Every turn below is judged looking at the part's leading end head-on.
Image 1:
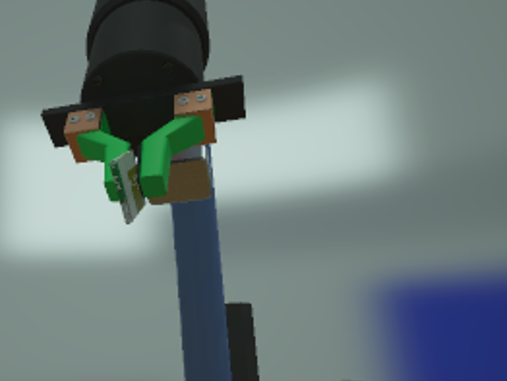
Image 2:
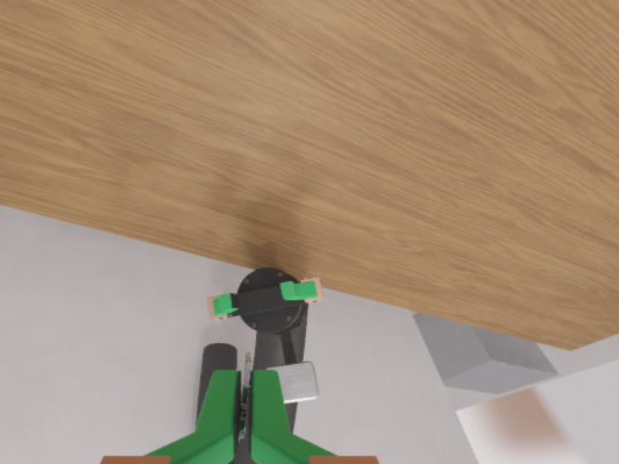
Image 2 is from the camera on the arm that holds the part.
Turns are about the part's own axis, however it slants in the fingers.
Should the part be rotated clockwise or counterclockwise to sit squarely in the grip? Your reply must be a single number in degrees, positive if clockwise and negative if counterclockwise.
6
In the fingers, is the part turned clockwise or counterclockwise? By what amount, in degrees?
counterclockwise, 6 degrees
